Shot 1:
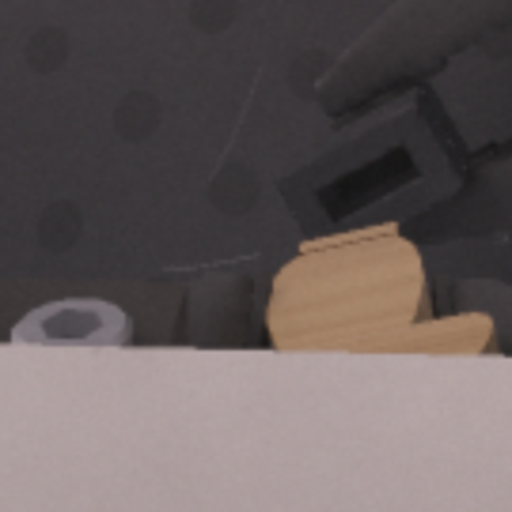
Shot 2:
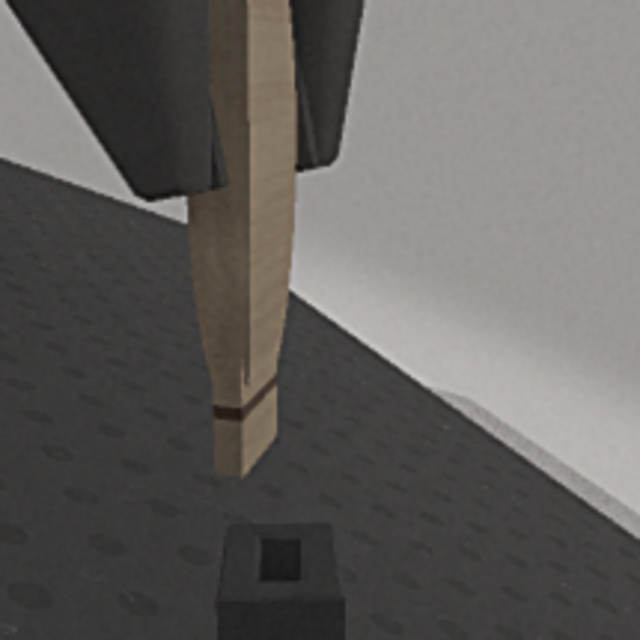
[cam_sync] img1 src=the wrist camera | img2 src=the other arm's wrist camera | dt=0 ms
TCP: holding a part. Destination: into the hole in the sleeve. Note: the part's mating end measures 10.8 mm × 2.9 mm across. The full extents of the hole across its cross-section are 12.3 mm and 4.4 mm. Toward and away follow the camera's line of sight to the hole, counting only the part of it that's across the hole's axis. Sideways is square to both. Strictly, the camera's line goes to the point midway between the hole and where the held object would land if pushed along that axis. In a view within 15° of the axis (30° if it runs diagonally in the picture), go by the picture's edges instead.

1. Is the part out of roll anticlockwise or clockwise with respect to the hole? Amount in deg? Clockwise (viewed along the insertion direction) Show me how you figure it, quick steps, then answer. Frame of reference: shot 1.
Across its leading end, its midline runs from (306, 254) to (395, 234)
Matched to the hole, that would run from (311, 267) to (390, 221)
So it's rolled about 18° clockwise
So: 18° clockwise
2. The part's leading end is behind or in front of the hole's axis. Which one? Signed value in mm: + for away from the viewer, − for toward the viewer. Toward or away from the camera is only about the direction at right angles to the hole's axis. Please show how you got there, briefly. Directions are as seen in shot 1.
Shot 1: leading end at (351, 244), hole at (367, 185)
Shot 2: leading end at (246, 455), hole at (280, 555)
Let g be the gap along the axis, d the offset away from shot 1's camera, and s the offset to the right in shot 1
s ≈ 0.9 mm
In shot 1 it looks 6.8 mm out along the axis: 0.26 g + 0.96 d - 0.01 s = 6.8
In shot 2 it looks 10.4 mm out along the axis: 0.93 g + 0.3 d - 0.23 s = 10.4
Solving: g = 10.0 mm, d = 4.4 mm
So: 4.4
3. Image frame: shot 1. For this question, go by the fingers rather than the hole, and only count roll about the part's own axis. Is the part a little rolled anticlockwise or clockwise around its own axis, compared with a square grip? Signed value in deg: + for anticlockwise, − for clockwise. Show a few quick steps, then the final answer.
Across its leading end, its midline runs from (306, 254) to (395, 234)
Square in the fingers, that would run from (305, 243) to (396, 245)
So it's rolled about 14° anticlockwise
So: 14
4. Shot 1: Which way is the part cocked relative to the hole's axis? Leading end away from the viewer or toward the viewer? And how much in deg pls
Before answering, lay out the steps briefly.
Leading end at (351, 244)
30 mm back along its center line: (351, 314)
If it were straight, that would be at (308, 347)
The difference has a component of 45.8 px toward the viewer
At about 11.12 px/mm, that's 45.8 / 11.12 = 4.1 mm
Its rear end leans asin(4.1 / 30) = 8° that way, so its leading end points away from the viewer
So: 8° away
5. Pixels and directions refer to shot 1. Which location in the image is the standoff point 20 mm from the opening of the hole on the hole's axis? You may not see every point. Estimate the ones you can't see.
(346, 232)
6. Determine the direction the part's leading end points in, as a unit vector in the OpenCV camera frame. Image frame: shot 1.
[0.01, 0.02, 1.00]
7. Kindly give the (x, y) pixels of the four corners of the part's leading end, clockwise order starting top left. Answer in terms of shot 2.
(250, 434), (274, 438), (242, 477), (216, 473)
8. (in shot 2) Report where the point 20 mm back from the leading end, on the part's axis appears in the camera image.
(245, 261)
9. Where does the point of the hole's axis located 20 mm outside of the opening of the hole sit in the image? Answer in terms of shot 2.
(277, 364)
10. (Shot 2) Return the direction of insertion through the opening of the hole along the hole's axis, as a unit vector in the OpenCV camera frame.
[0.01, 0.96, 0.29]
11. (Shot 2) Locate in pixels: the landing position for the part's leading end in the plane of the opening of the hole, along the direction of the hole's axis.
(249, 545)
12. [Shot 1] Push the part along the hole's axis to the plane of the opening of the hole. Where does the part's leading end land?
(361, 220)
